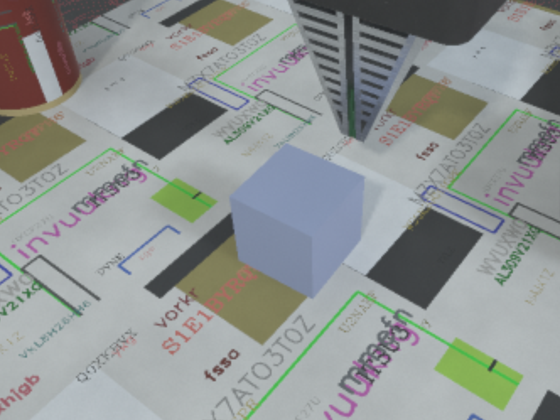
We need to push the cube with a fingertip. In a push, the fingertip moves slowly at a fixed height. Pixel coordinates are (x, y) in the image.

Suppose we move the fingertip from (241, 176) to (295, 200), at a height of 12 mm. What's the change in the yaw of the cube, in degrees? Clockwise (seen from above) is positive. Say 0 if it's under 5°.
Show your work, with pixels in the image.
In the image, it goes mostly right.
The center of mass is at (299, 219). Projected to the push's height, it's at (299, 233).
The push's line passes above the center of mass.
Pushing right, above the center of mass, turns it clockwise.
Answer: 27
